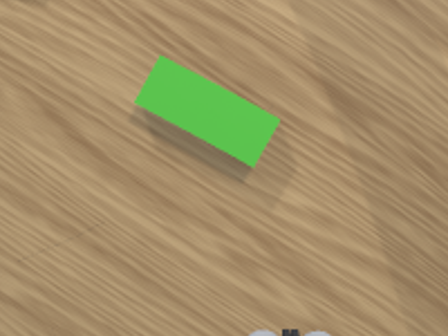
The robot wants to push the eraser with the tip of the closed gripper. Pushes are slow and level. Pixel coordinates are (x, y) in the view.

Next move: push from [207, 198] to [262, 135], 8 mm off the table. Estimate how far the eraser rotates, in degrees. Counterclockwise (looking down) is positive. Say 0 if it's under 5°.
34
